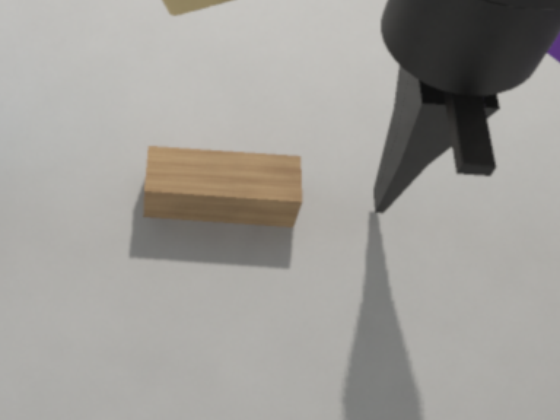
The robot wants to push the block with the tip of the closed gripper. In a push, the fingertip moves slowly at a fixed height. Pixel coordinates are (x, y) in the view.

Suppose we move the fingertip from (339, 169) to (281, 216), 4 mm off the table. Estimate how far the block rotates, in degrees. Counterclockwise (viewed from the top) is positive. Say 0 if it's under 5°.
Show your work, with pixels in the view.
In the view, it goes mostly left.
The center of mass is at (221, 186). Projected to the push's height, it's at (219, 194).
The push's line passes below the center of mass.
Pushing left, below the center of mass, turns it clockwise.
Answer: -10
